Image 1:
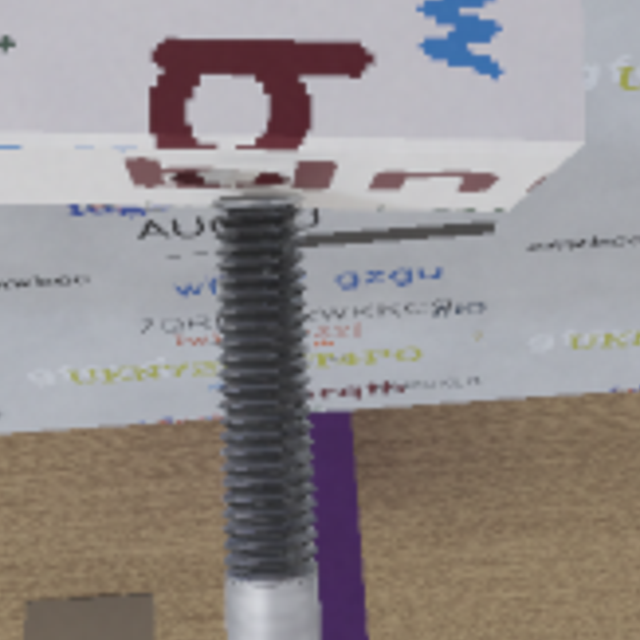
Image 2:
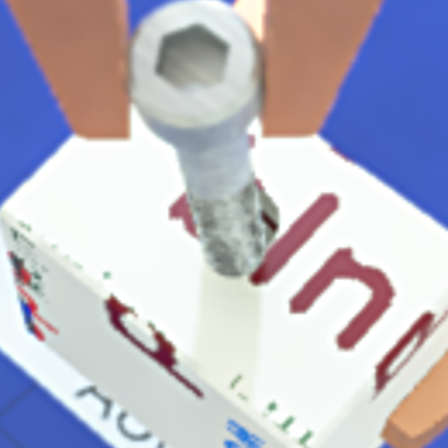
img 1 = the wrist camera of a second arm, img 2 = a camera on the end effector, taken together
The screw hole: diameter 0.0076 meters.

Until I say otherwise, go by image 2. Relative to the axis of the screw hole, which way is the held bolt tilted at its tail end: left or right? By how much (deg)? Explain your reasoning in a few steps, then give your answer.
Leading end at (234, 249)
30 mm back along its center line: (209, 135)
If it were straight, that would be at (240, 73)
The difference has a component of 28.7 px left
At about 13.23 px/mm, that's 28.7 / 13.23 = 2.2 mm
Its tail end leans asin(2.2 / 30) = 4° that way, so its leading end points right
So: left, 4°
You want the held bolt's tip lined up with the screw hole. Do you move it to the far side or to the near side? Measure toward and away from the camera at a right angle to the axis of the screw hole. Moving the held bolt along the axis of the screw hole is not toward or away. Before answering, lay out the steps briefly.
Image 2: leading end at (234, 249), screw hole at (240, 219)
Image 1: leading end at (257, 196), screw hole at (229, 178)
Let g be the gap along the axis, d the offset away from image 2's camera, and s the offset to the right in image 2
s ≈ -0.5 mm
In image 2 it looks -2.8 mm out along the axis: 0.46 g + 0.89 d = -2.8
In image 1 it looks 1.1 mm out along the axis: 0.99 g - 0.11 d - 0.09 s = 1.1
Solving: g = 0.7 mm, d = -3.5 mm
So: far side
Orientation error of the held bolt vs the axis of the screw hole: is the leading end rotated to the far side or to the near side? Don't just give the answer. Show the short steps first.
If it were straight, the held bolt would be seen about 27° from end-on
It's seen about 17° from end-on
Its tail end leans 27 - 17 = 10° to the near side, so its leading end points to the far side
So: far side
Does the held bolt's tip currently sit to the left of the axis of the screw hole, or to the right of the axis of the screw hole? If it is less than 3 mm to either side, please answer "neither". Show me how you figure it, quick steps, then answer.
Leading end at (234, 249), screw hole at (240, 219)
Gap along the axis ≈ 0.7 mm
Pushed straight in, it lands at (234, 252)
Its miss has a component of 5.3 px left
Scale that way ≈ 10.66 px/mm
Offset = 5.3 / 10.66 = 0.5 mm
So: neither
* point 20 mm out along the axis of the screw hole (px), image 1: (223, 515)
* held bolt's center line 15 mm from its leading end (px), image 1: (266, 436)
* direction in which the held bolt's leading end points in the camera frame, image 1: [-0.04, -1.00, 0.04]
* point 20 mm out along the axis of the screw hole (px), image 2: (245, 107)
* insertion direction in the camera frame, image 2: [0.01, 0.44, 0.90]
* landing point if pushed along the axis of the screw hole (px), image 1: (258, 186)
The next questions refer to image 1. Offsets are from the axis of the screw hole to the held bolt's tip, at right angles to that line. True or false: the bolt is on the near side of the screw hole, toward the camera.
False
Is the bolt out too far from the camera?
Yes
